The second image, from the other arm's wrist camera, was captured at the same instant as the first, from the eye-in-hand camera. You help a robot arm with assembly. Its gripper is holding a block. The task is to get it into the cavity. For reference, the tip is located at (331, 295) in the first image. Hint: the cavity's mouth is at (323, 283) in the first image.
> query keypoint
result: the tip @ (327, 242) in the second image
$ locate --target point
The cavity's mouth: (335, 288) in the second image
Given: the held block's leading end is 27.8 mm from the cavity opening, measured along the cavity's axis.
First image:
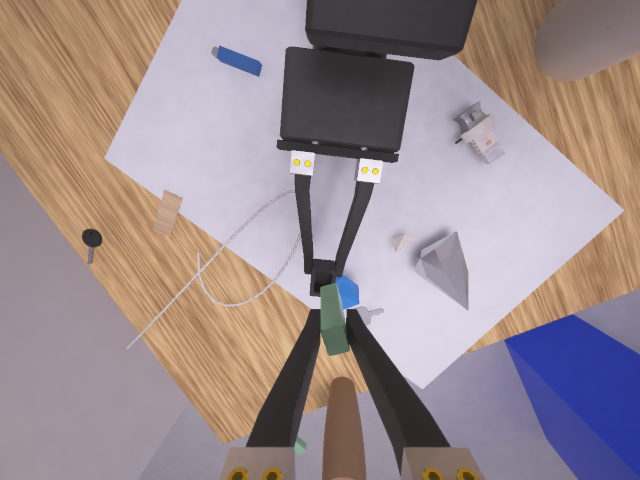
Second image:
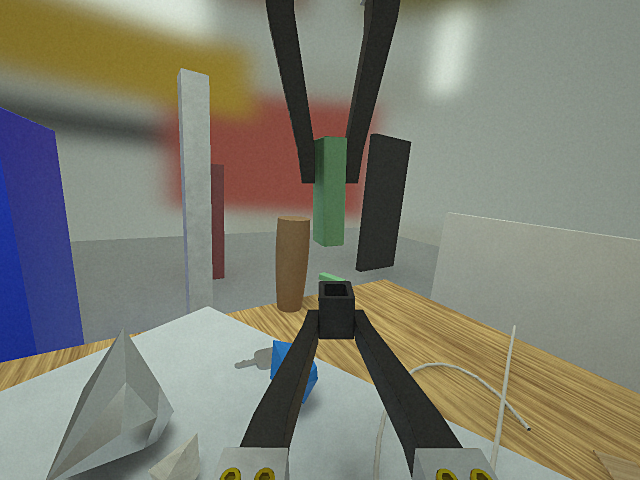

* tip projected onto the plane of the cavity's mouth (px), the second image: (327, 292)
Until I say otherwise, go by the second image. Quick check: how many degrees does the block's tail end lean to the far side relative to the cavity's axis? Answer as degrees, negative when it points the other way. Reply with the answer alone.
-0.5
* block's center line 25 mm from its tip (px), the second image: (328, 193)
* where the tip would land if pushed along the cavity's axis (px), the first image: (329, 279)
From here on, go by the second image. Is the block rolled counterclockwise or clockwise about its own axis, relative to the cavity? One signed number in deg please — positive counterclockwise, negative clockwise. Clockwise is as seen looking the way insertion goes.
22.1
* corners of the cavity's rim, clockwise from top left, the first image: (316, 272), (332, 274), (329, 294), (313, 292)
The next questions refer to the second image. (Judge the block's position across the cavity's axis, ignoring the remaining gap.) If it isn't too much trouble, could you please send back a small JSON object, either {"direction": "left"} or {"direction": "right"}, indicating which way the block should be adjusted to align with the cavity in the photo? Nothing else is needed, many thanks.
{"direction": "right"}
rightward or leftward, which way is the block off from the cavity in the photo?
leftward
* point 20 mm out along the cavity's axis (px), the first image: (323, 295)
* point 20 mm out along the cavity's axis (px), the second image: (336, 254)
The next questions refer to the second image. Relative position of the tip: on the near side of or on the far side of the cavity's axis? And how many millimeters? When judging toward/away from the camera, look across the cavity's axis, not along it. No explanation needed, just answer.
near side, 5 mm
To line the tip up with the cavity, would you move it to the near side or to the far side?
far side
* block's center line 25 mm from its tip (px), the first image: (333, 314)
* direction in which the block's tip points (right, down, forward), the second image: [-0.01, 0.97, 0.24]
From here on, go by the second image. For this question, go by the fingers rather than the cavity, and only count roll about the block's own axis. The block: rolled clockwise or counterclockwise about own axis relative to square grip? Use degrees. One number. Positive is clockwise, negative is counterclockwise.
-15.8
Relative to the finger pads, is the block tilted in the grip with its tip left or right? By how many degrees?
0.0 degrees
